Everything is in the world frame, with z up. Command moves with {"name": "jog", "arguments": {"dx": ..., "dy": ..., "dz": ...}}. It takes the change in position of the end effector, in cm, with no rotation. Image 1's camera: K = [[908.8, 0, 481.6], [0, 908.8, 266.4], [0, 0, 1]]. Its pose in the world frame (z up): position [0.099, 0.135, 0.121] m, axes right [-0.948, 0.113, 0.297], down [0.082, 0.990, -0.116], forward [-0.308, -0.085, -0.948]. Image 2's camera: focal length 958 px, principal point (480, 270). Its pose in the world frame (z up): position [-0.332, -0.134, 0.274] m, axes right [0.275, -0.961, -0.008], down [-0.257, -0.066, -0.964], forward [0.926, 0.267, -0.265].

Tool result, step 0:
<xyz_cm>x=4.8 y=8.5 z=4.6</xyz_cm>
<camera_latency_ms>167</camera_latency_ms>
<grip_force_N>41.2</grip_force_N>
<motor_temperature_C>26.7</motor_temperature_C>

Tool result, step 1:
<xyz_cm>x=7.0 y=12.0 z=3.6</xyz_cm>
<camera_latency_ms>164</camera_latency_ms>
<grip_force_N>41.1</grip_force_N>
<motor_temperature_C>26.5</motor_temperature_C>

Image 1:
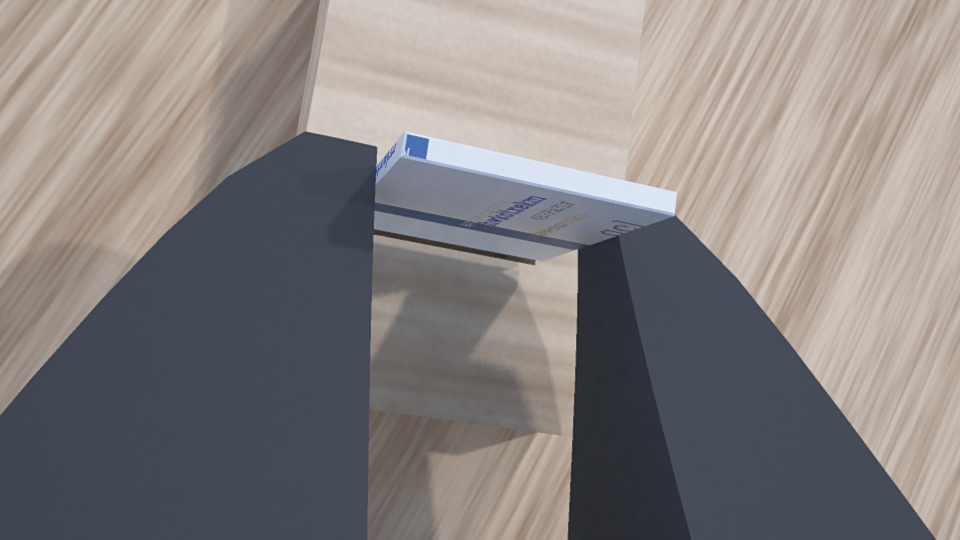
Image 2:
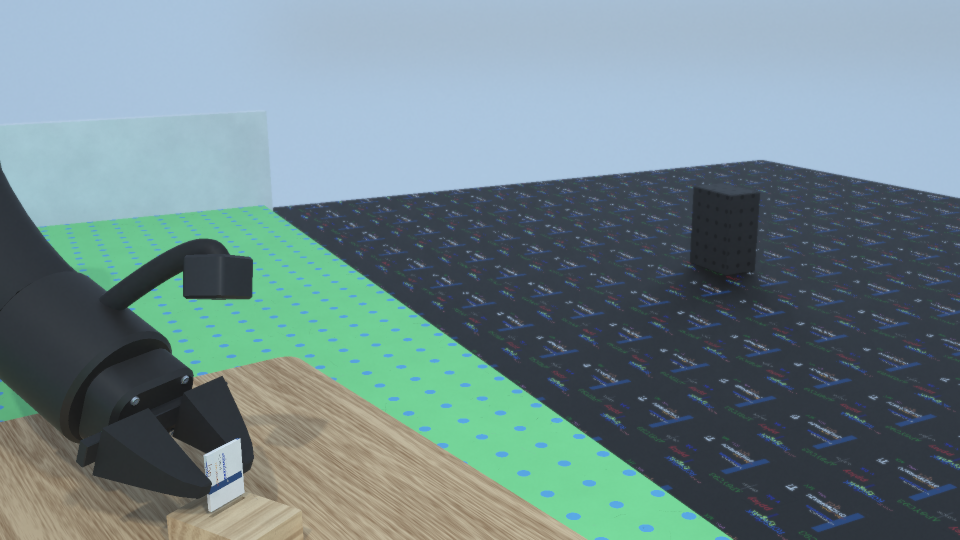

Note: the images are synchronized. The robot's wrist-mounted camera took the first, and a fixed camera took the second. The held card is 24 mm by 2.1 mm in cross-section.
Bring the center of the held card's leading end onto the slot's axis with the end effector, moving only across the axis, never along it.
{"name": "jog", "arguments": {"dx": 0.0, "dy": 0.0, "dz": 0.0}}
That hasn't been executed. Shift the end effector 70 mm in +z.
{"name": "jog", "arguments": {"dx": 0.0, "dy": 0.0, "dz": 7.0}}
